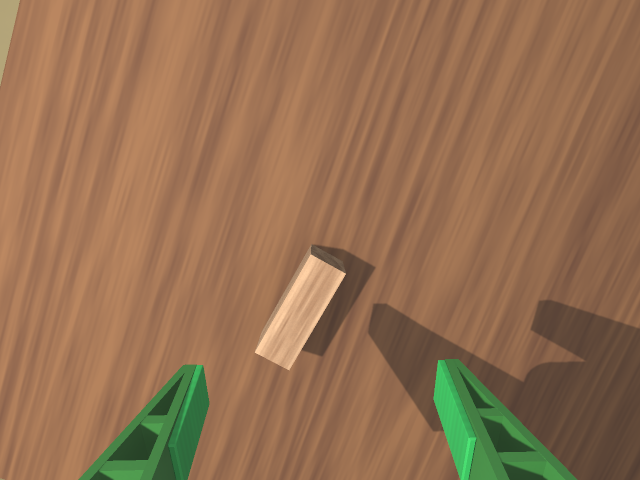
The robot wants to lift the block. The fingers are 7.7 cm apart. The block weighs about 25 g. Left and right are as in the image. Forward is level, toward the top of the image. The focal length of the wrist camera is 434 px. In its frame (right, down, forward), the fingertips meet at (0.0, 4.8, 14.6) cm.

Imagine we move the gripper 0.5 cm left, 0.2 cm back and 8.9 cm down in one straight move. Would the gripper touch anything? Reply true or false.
false

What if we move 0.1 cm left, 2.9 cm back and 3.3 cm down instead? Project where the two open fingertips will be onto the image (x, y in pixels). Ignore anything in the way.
(228, 409) and (410, 405)

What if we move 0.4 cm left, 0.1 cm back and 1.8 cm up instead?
(178, 416) and (437, 411)

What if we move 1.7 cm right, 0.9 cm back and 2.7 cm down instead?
(267, 371) and (459, 367)
